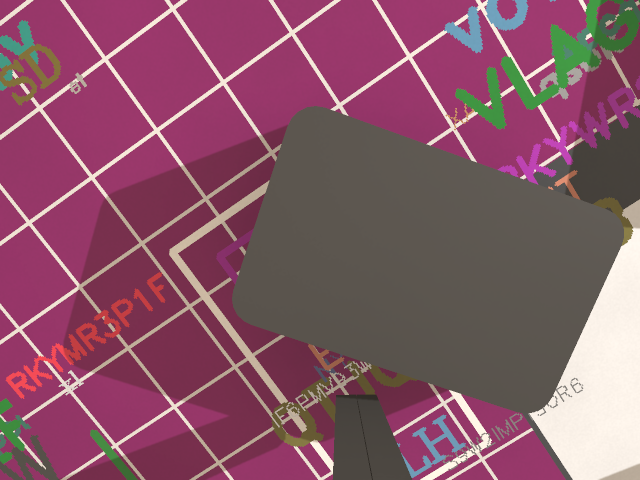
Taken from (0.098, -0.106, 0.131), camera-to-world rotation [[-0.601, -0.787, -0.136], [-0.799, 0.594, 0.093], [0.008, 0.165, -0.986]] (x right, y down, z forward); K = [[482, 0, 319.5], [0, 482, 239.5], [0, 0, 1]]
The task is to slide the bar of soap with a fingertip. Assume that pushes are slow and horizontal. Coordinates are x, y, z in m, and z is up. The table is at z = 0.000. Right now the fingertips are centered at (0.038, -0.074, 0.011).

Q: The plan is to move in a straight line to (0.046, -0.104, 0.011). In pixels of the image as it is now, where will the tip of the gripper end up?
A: (432, 325)

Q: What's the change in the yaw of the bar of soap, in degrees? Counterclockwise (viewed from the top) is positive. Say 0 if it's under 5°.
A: 19
